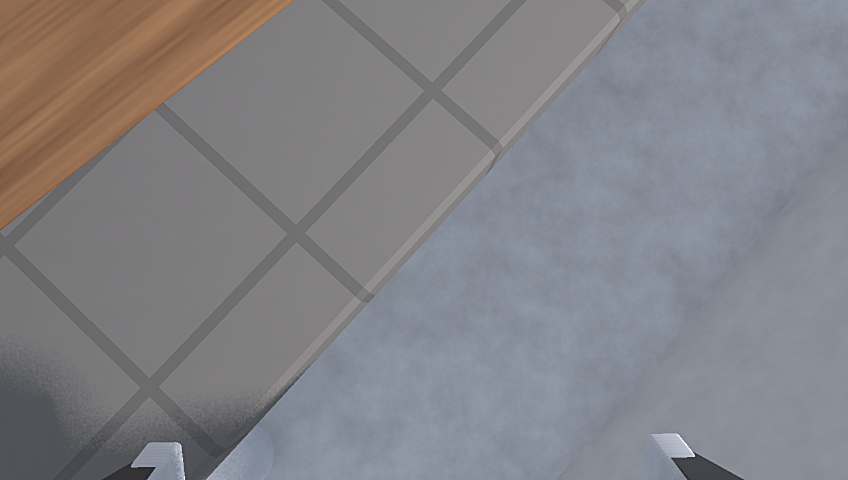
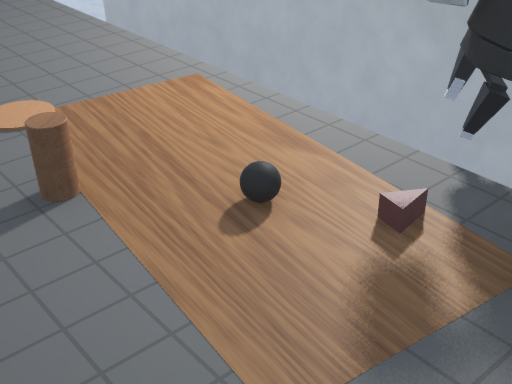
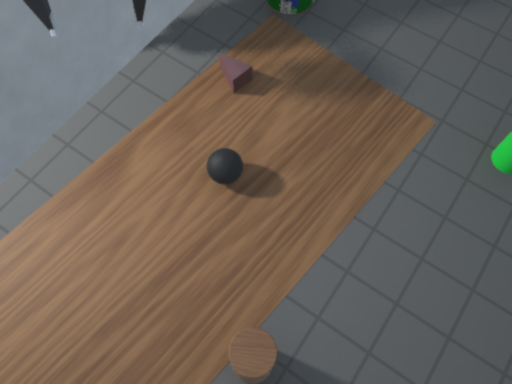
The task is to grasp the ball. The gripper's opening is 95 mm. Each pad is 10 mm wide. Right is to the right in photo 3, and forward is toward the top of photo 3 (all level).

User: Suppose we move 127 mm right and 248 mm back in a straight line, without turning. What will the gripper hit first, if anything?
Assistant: The ball
